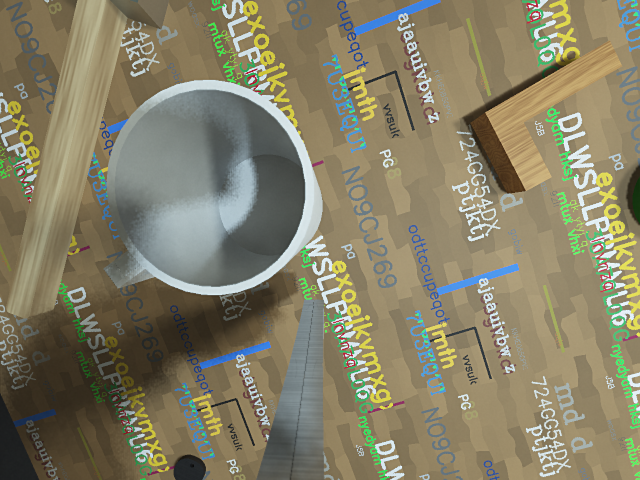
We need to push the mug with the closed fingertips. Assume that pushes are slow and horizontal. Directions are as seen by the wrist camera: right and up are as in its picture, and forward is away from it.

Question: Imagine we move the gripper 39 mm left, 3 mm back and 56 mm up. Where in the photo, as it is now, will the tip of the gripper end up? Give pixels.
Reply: (251, 219)

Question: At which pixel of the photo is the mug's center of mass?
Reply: (245, 207)

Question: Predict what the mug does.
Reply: It slides along with almost no turn.
